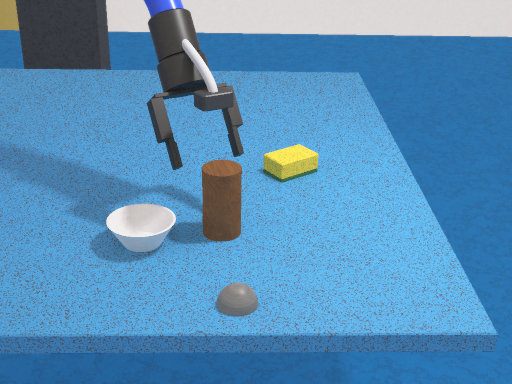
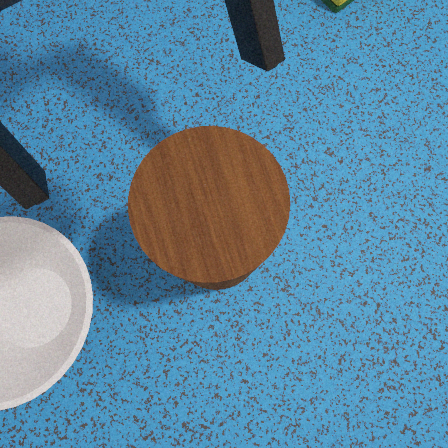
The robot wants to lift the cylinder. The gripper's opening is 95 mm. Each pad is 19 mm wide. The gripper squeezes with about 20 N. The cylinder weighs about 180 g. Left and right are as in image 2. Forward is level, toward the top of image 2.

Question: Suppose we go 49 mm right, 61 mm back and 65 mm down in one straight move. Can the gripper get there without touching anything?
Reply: Yes
